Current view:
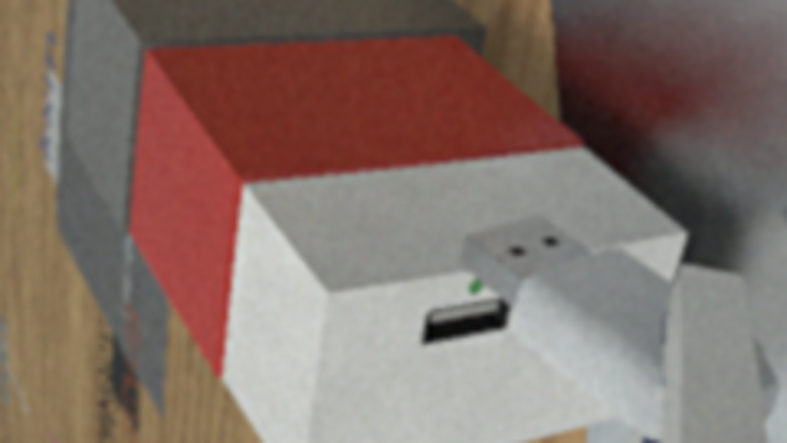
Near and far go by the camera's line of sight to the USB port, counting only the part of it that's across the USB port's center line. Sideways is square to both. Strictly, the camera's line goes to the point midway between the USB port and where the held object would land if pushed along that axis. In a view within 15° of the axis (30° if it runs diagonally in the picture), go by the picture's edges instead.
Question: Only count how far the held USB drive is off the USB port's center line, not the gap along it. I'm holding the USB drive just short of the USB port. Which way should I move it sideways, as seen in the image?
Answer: Left.

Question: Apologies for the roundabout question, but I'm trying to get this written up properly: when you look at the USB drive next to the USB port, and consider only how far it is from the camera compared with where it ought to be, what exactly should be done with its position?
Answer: Move it farther from the camera

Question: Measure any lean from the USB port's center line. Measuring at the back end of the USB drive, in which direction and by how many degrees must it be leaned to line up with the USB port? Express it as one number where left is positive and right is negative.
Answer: +6°

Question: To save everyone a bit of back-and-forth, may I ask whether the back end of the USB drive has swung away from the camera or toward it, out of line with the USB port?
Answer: Away

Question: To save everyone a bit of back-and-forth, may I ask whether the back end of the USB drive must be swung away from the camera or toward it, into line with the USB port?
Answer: Toward
